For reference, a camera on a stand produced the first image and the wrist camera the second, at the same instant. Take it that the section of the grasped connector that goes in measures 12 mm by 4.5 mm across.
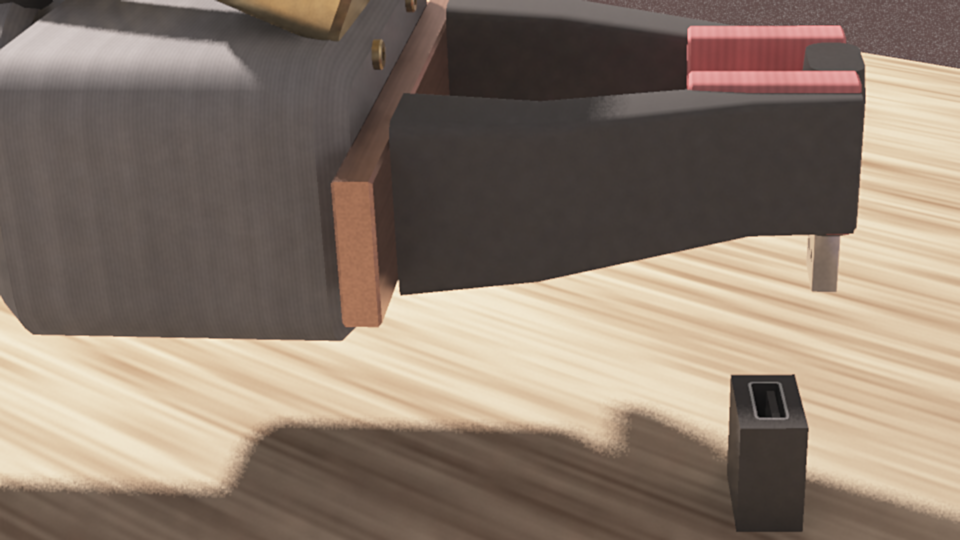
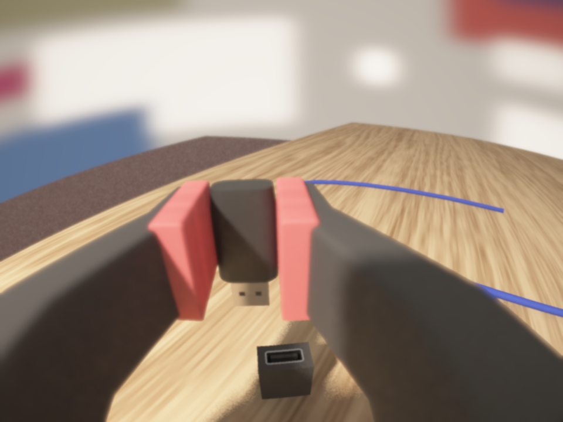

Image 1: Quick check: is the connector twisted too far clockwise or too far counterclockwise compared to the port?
clockwise
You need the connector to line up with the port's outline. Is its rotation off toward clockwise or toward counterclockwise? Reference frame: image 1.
It's off toward clockwise.
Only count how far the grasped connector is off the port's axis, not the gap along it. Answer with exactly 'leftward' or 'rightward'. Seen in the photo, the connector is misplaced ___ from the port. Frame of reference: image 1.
rightward
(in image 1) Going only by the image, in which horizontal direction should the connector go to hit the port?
Leftward
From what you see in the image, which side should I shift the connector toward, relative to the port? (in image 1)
The left
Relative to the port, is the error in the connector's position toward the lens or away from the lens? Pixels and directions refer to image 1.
Away from the lens
